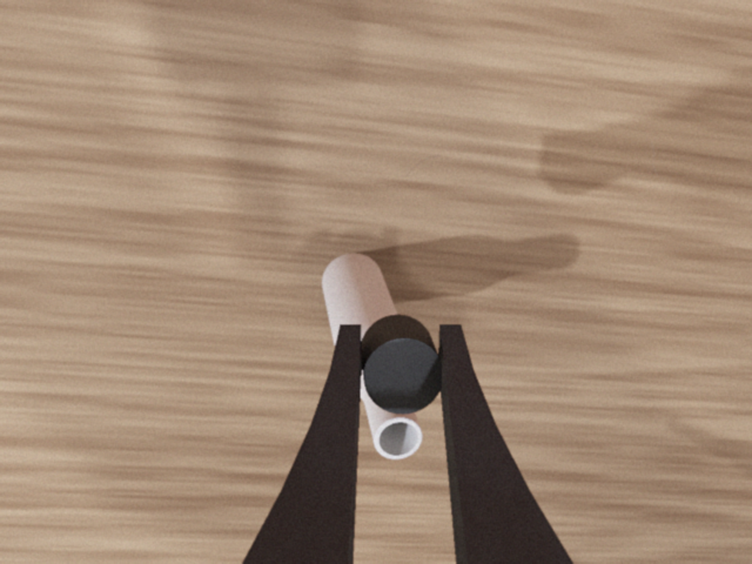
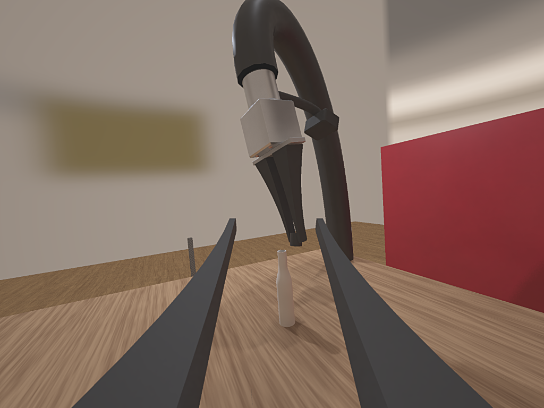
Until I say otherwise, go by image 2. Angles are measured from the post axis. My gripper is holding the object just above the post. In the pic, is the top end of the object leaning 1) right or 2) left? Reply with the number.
1

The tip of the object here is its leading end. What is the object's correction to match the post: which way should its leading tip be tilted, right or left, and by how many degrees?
Right, 4 degrees

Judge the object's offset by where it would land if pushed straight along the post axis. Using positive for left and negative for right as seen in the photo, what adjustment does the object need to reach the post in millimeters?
+18.9 mm

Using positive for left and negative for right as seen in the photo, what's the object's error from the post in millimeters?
-18.9 mm

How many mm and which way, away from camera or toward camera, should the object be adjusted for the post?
15.0 mm toward the camera.

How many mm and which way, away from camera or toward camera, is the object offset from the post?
15.0 mm away from the camera.

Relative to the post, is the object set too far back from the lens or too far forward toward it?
Too far back from the lens, 15.0 mm.

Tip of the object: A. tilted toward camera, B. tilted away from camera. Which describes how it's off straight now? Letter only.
A

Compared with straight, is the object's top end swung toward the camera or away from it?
The top end is swung away from the camera.
